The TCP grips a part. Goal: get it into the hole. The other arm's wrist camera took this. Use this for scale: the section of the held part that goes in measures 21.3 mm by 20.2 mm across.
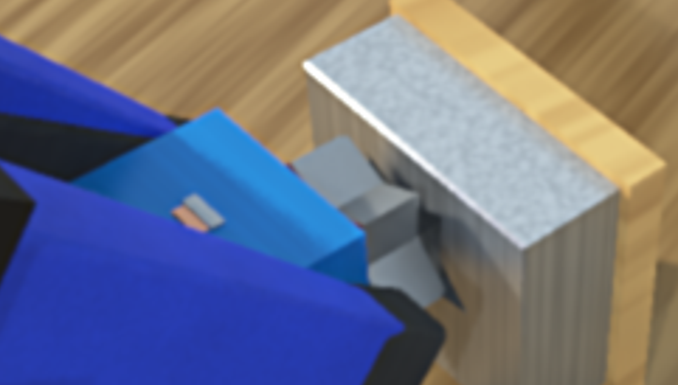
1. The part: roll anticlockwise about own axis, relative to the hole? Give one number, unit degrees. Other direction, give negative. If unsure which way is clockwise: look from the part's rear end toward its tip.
2.0

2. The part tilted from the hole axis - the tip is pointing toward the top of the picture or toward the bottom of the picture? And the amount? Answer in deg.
down, 0.5 deg

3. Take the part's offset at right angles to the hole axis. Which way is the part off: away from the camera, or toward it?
toward

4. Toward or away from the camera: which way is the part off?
Toward the camera

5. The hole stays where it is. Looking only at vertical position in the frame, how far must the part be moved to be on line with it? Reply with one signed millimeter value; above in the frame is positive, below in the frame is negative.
-3 mm

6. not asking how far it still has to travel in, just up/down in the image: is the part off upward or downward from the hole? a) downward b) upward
b

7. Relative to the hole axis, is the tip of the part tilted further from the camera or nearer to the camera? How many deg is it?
further, 0.5 deg

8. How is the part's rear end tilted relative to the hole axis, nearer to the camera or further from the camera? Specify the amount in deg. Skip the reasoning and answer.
nearer, 0.5 deg
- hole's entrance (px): (407, 240)
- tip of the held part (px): (387, 221)
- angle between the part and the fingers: 38.0 deg
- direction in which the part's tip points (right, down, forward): [0.74, -0.48, 0.47]
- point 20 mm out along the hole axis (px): (266, 324)
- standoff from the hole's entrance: 0.3 cm
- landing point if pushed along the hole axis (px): (406, 210)
